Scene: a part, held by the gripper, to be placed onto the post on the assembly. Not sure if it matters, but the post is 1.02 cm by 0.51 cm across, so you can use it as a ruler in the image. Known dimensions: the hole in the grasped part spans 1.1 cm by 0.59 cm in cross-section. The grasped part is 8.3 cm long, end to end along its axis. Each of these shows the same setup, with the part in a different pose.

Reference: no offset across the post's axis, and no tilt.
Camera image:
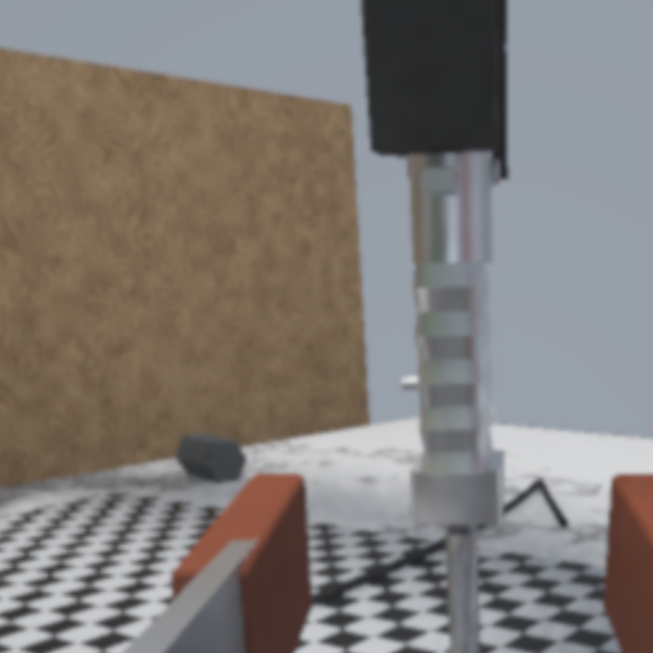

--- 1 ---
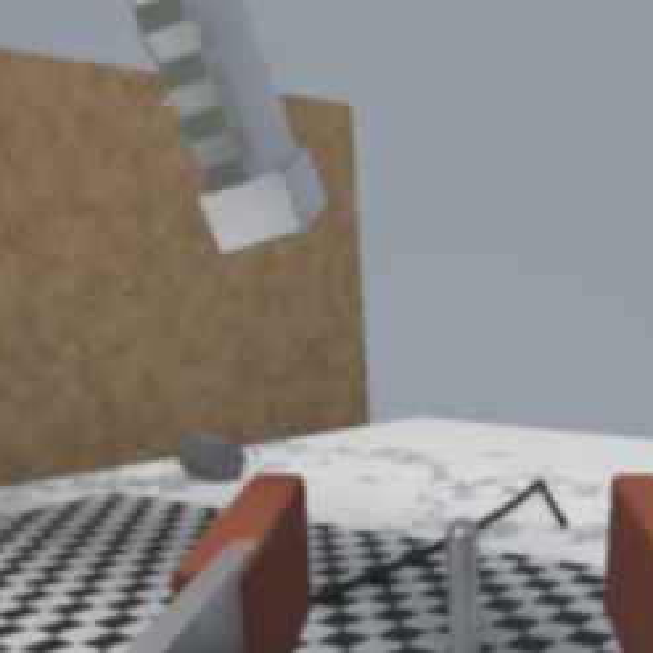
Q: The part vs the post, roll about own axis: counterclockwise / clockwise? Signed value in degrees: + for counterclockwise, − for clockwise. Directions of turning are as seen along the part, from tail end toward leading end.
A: 0

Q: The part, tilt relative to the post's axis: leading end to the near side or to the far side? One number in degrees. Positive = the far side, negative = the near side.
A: 14

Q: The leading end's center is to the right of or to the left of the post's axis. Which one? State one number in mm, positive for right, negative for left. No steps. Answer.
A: -28

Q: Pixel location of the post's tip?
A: (461,522)

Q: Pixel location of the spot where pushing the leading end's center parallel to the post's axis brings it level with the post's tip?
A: (300,521)

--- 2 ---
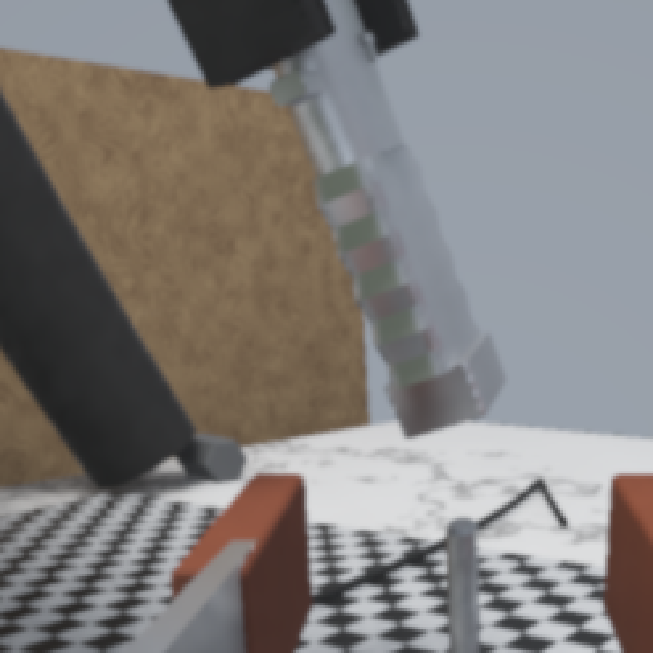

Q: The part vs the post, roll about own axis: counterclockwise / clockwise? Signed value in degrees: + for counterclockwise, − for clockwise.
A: -9

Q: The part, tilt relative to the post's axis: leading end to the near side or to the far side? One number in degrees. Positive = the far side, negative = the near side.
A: 7

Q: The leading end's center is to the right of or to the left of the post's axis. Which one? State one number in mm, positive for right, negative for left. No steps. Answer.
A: 0

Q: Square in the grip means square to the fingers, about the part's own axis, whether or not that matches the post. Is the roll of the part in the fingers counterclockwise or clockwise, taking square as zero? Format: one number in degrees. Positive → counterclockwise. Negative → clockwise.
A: 4

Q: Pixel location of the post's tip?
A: (461,522)

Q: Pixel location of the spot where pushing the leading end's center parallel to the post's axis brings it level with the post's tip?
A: (461,522)

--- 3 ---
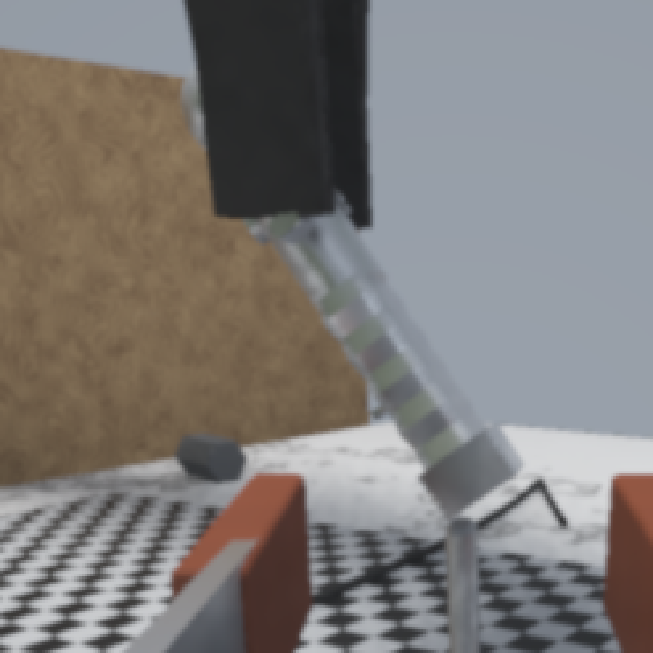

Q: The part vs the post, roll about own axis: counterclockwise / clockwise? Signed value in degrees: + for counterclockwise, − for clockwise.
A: 0

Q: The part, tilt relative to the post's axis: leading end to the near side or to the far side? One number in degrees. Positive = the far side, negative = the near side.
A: -10

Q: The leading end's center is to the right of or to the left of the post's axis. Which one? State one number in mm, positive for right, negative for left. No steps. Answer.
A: 5

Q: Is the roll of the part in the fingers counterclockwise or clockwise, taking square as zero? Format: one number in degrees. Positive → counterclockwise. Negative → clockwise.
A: 2

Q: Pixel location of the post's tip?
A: (461,522)

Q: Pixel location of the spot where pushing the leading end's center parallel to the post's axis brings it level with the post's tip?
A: (488,519)

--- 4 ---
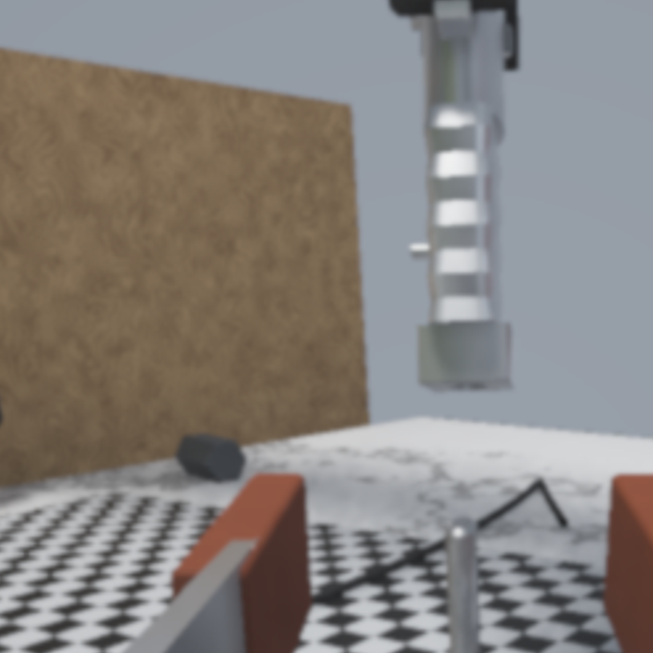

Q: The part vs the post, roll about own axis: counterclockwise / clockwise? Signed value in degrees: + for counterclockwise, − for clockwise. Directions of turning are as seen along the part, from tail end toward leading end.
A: 0

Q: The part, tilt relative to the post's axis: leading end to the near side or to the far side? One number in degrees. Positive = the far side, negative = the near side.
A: -10

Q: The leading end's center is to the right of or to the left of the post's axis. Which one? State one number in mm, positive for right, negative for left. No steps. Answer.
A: 2

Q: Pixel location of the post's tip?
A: (461,522)

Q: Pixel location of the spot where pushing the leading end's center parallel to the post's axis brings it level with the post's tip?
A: (472,522)

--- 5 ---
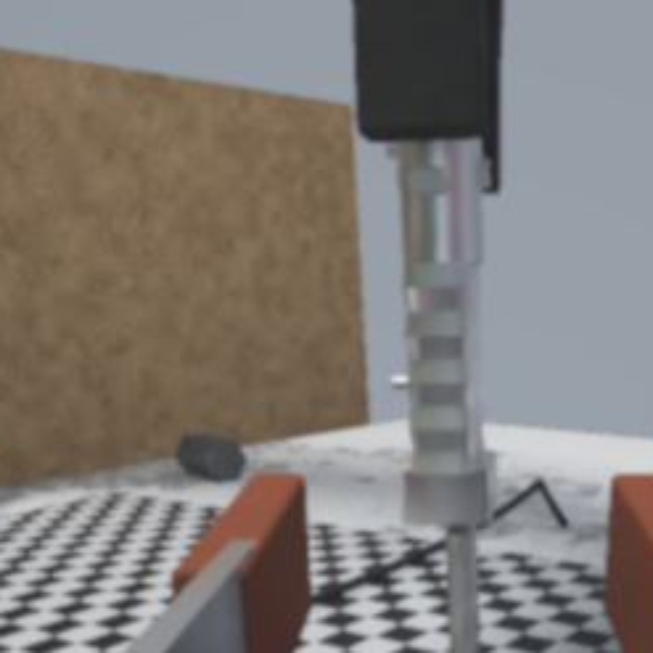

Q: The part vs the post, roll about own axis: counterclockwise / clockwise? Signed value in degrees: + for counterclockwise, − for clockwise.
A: -1

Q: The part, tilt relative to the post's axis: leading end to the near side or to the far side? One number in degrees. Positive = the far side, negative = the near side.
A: 0

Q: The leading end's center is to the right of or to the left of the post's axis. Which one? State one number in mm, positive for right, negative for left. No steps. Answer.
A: -2

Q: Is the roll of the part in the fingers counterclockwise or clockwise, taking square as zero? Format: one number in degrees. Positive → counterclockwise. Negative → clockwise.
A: 0

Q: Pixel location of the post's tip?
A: (461,522)

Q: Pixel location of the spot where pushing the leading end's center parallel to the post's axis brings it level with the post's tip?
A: (452,522)

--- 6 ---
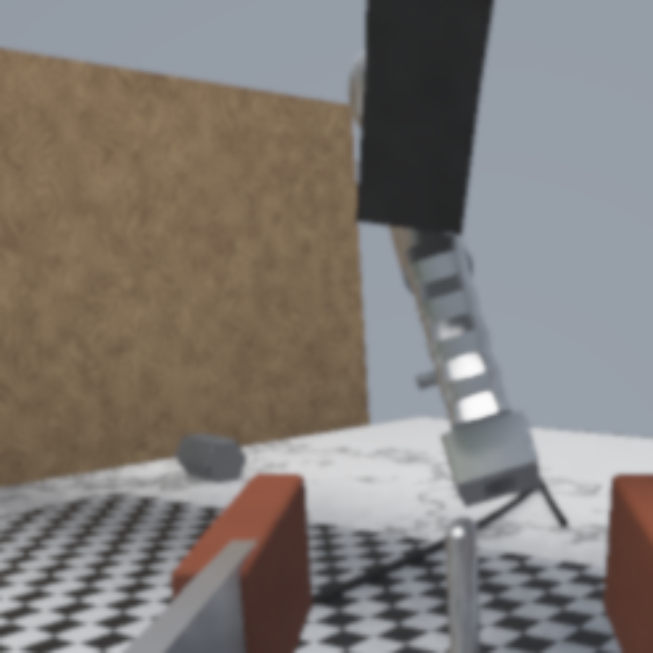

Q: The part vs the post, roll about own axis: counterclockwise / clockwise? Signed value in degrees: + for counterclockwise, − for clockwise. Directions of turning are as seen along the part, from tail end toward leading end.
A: 3

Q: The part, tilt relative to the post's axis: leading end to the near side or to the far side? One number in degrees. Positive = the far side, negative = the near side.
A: -25

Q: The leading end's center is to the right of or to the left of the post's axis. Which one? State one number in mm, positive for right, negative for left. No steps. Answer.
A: 7

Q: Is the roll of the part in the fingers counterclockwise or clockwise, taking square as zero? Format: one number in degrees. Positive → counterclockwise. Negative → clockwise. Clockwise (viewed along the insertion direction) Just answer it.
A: 7

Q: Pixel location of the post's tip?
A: (461,522)

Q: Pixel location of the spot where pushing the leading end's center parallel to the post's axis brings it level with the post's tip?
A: (500,521)

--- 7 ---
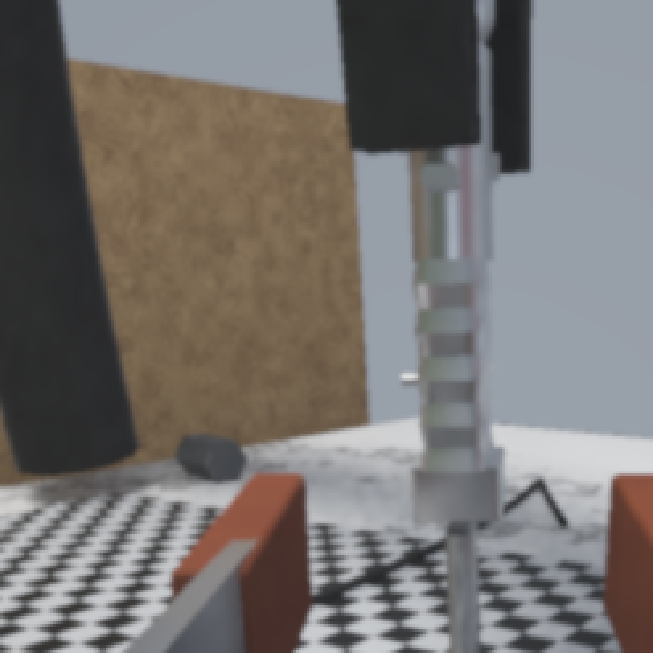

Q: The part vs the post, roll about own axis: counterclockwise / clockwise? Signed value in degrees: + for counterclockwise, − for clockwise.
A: 0

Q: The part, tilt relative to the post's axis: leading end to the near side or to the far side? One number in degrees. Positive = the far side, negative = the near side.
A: 0

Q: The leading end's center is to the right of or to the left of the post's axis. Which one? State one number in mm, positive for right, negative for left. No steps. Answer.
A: 0

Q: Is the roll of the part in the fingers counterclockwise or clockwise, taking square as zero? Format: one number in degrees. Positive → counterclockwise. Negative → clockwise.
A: 11

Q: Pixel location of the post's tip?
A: (461,522)

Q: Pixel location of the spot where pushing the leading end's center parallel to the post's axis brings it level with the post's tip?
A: (461,522)
